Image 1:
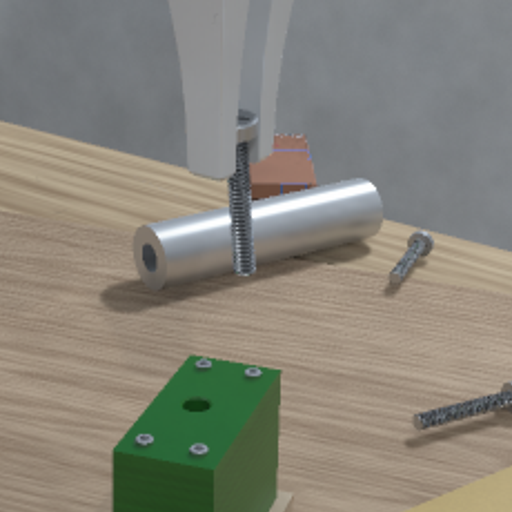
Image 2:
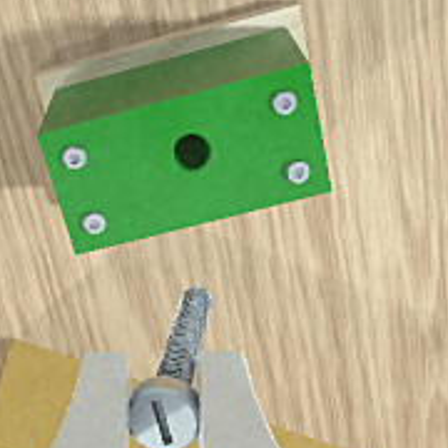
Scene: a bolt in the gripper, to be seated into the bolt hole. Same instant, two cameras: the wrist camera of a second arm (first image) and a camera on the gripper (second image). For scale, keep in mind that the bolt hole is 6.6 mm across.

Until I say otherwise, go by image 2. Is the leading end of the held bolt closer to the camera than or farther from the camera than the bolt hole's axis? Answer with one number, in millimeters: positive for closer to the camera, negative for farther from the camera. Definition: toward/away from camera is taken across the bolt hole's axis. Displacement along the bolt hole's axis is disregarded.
-12
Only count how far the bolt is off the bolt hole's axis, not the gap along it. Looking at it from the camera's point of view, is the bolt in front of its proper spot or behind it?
behind
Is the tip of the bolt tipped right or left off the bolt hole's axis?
right
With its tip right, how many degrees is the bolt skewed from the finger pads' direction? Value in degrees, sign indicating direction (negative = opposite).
9
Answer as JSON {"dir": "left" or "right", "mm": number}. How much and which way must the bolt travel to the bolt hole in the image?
{"dir": "right", "mm": 1}
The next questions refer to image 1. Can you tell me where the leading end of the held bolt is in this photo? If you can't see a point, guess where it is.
[244, 271]
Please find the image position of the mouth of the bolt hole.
[196, 404]
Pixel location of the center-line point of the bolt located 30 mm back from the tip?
[236, 148]
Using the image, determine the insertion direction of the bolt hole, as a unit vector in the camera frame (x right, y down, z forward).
[-0.03, 0.92, 0.39]
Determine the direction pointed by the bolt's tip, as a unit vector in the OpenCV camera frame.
[0.04, 0.86, 0.51]
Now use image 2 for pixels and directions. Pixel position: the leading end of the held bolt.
[196, 299]
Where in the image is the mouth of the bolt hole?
[191, 153]
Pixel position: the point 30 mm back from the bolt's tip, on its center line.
[170, 394]
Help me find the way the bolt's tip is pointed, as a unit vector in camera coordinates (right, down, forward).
[0.15, -0.50, 0.85]
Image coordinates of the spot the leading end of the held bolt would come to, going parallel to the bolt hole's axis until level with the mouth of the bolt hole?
[190, 219]
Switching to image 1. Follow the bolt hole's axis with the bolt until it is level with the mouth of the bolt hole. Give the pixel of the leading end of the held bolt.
[241, 419]
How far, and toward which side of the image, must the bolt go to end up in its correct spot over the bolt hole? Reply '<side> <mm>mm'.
left 10mm
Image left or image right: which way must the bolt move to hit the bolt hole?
Image left
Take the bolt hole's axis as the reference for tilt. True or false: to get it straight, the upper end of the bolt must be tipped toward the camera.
False
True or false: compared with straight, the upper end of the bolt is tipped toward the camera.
True
